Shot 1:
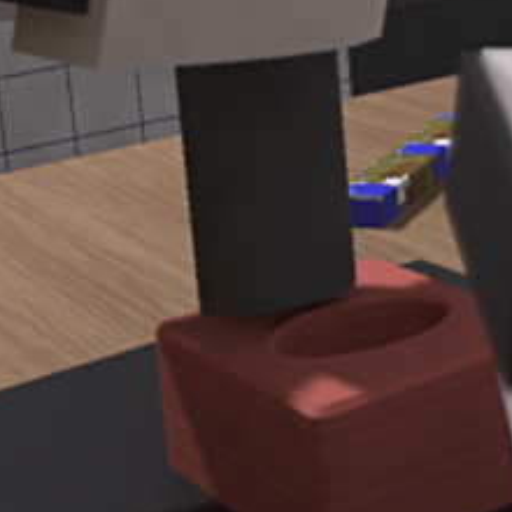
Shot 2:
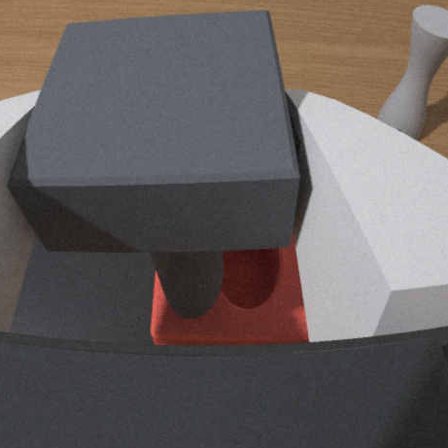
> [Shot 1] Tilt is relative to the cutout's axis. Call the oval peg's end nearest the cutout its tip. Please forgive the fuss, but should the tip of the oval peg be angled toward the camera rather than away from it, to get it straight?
No
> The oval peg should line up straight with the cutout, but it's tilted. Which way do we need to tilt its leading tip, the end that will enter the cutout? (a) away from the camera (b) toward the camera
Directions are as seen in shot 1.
a
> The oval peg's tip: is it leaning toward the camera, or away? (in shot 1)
toward
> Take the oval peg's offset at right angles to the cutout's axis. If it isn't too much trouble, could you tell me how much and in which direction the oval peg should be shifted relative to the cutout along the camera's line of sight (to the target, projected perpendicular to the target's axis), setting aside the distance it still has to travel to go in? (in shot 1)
11.5 mm toward the camera
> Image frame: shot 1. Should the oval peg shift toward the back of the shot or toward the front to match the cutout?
Toward the front
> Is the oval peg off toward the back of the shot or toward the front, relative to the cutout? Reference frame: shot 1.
Toward the back
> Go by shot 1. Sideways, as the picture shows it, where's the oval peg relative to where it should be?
Too far left
